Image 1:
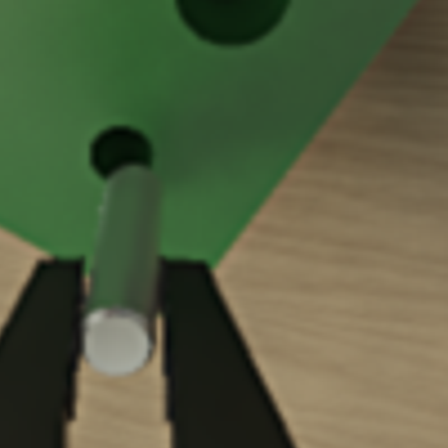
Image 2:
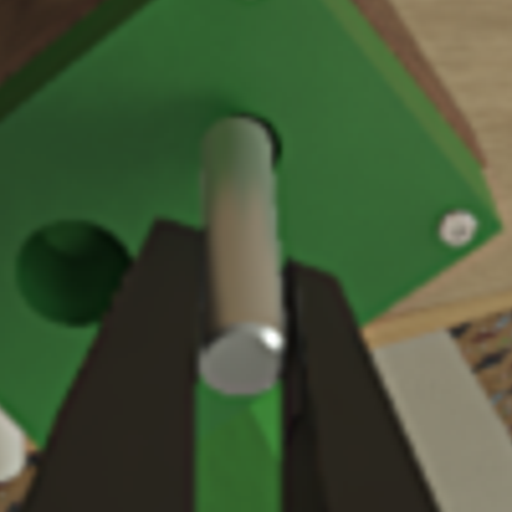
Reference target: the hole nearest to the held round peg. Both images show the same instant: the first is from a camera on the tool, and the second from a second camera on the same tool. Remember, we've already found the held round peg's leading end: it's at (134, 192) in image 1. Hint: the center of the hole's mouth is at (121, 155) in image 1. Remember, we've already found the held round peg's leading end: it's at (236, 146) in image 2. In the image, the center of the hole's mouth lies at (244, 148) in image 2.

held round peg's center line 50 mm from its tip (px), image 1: (118, 331)
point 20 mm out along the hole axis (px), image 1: (119, 206)
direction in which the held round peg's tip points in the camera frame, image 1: [0.04, -0.41, 0.91]
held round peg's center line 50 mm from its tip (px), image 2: (241, 342)
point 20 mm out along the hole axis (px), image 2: (244, 203)
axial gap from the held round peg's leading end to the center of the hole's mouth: 8.2 mm
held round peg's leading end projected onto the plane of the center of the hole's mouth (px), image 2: (236, 125)
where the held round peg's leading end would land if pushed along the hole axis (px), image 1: (135, 172)
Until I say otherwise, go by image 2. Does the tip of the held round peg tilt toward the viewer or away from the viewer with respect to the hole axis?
toward
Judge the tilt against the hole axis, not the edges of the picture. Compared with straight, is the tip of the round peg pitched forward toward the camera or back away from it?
The tip is pitched forward toward the camera.
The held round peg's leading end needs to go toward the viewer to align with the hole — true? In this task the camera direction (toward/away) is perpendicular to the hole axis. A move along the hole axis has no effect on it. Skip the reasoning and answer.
no
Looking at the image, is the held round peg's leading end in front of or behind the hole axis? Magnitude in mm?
in front, 3.7 mm
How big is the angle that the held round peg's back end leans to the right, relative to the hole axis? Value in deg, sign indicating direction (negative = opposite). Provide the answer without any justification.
1
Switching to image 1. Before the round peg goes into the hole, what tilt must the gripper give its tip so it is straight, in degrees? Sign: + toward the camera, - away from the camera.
+4°
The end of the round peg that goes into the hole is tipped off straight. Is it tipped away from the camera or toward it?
away
